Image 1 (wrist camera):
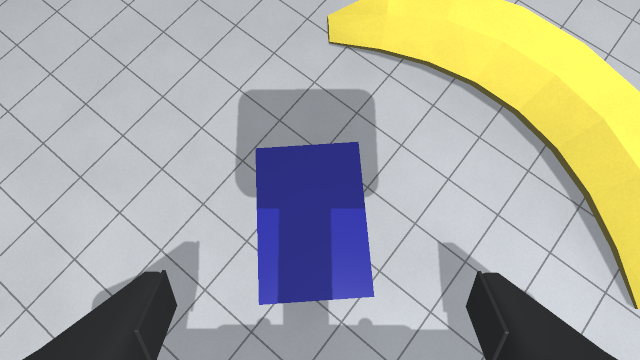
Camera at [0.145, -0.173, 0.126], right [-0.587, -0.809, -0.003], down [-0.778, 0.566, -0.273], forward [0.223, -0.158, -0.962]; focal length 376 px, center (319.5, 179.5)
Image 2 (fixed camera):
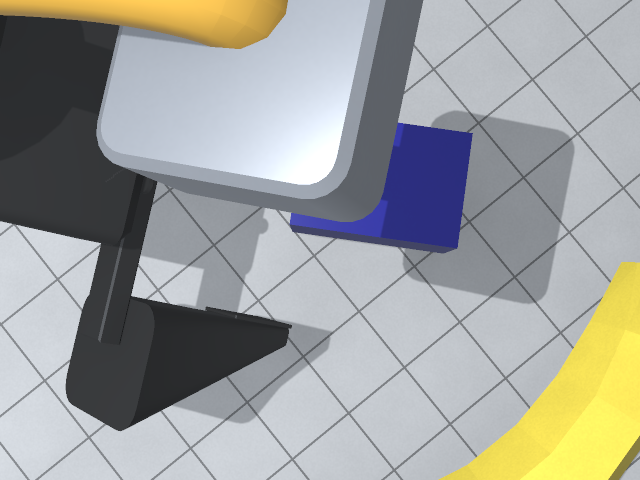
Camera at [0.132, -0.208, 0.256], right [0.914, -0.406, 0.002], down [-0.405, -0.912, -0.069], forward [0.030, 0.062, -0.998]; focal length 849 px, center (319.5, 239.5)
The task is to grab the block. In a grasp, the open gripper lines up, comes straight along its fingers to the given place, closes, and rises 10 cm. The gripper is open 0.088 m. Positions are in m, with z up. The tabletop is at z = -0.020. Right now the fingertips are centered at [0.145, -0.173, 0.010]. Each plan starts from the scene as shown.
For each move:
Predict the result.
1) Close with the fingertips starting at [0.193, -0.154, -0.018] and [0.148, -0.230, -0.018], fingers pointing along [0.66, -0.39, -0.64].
A finger hits the table on the way in.
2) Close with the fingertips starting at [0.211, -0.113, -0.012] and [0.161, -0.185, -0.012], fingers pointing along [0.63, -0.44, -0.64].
A finger hits the block on the way in.
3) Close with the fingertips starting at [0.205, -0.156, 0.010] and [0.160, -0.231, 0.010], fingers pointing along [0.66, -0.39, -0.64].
It's held firmly, and lifts cleanly.
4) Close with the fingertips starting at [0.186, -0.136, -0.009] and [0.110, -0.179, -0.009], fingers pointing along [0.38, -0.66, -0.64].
A finger catches its edge, and pushes it aside.
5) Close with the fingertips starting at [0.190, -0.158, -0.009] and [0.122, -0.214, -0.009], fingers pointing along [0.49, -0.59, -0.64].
It's held firmly, and lifts cleanly.
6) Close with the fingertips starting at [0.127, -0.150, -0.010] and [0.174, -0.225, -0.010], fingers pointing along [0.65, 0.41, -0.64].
It slips out as the fingers close.
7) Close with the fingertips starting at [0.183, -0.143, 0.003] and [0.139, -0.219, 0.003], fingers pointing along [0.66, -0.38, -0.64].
It's held firmly, and lifts cleanly.
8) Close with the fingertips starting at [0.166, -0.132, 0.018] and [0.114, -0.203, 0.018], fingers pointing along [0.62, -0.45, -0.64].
The fingers miss it, and close on air.
